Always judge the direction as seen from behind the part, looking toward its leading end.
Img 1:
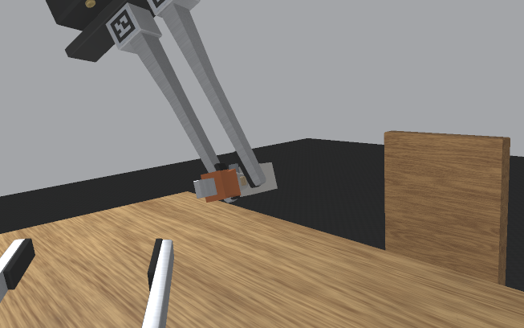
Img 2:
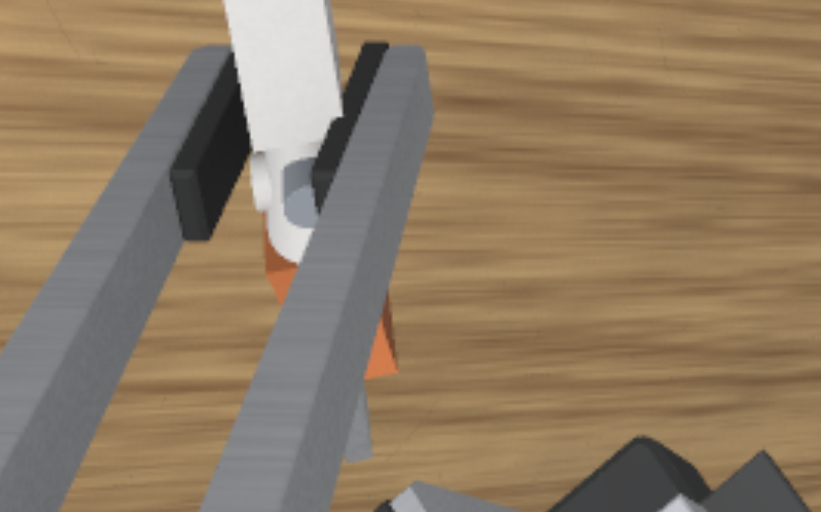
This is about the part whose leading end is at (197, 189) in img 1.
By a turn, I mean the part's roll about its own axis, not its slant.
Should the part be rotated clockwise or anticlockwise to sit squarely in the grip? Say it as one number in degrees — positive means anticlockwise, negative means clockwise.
-18
